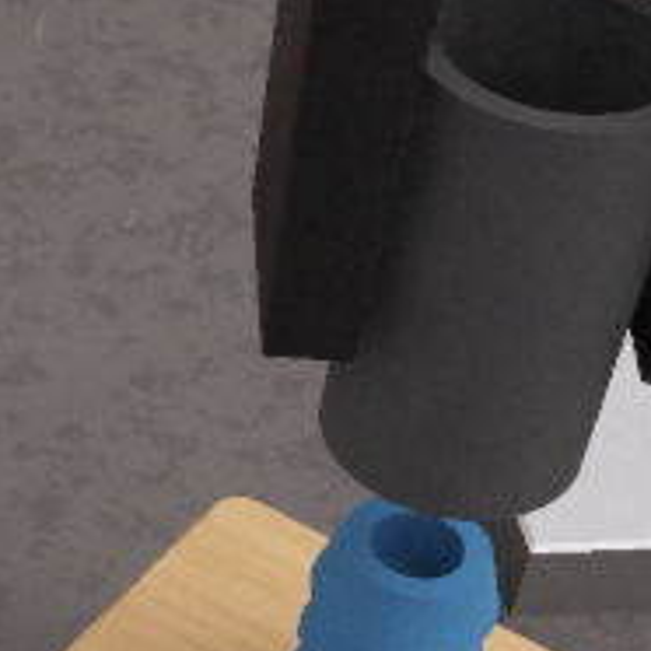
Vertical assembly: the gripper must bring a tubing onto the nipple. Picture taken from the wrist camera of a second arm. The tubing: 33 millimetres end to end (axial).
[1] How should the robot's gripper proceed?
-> It's lined up and straight, so guide it straight on.
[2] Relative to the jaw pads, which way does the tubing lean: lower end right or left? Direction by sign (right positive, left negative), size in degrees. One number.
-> 0
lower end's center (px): [449, 433]
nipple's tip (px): [417, 544]
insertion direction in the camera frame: [-0.06, 0.66, 0.75]
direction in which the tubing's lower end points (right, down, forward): [-0.06, 0.66, 0.75]
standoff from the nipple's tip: 12 mm
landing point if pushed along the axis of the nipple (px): [418, 545]
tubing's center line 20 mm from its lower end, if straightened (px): [512, 211]
